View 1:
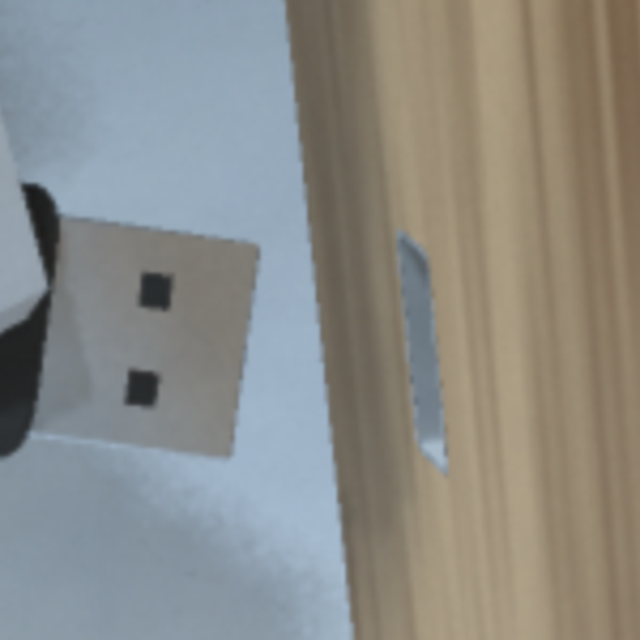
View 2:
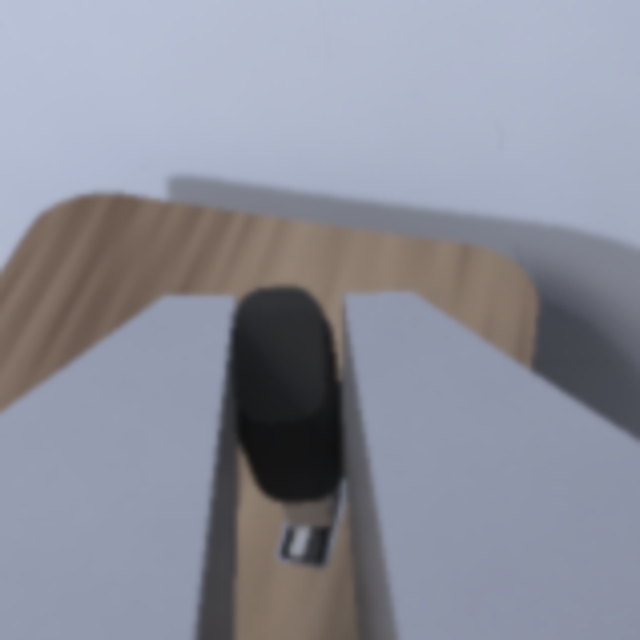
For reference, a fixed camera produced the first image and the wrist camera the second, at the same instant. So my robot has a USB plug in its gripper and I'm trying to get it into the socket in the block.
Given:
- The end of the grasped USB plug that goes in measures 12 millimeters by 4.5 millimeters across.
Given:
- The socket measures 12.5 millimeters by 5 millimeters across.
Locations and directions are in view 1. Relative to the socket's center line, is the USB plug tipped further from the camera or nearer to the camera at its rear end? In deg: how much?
Nearer, 7°

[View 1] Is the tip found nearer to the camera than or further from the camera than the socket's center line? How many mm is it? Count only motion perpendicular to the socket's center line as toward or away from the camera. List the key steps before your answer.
View 1: tip at (234, 352), socket at (423, 352)
View 2: tip at (308, 473), socket at (313, 517)
Let g be the gap along the axis, d the offset away from view 1's camera, and s the offset downward in view 1
s ≈ -2.1 mm
In view 1 it looks 10.2 mm out along the axis: 0.96 g + 0.27 d = 10.2
In view 2 it looks -0.5 mm across the axis (right is positive): 0.99 d - 0.12 s = -0.5
Solving: g = 10.8 mm, d = -0.8 mm
=> Nearer, 0.8 mm

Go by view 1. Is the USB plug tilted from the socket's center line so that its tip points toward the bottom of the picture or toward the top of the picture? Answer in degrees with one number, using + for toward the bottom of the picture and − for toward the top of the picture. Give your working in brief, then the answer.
Tip at (234, 352)
10 mm back along its center line: (61, 328)
If it were straight, that would be at (58, 387)
The difference has a component of 57.4 px toward the top of the picture
At about 18.45 px/mm, that's 57.4 / 18.45 = 3.1 mm
Its rear end leans asin(3.1 / 10) = 18° that way, so its tip points toward the bottom of the picture
=> 18

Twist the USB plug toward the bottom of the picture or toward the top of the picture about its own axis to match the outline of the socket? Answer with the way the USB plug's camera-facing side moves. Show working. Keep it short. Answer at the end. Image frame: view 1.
Across its tip, its midline runs from (218, 460) to (249, 243)
Matched to the socket, that would run from (210, 455) to (257, 247)
So it's rolled about 14° toward the top of the picture
=> Down

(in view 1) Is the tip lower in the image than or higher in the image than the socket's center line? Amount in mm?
Higher, 2.1 mm

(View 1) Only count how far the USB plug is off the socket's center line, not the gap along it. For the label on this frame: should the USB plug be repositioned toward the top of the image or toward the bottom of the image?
Bottom
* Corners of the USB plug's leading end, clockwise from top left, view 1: (236, 242), (262, 244), (231, 463), (205, 458)
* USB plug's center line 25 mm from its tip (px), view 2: (284, 375)
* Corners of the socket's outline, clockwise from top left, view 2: (303, 471), (346, 479), (323, 566), (278, 558)
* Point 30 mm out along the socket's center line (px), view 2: (313, 327)
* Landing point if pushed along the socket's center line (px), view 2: (309, 533)
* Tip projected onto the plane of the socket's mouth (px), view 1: (419, 315)
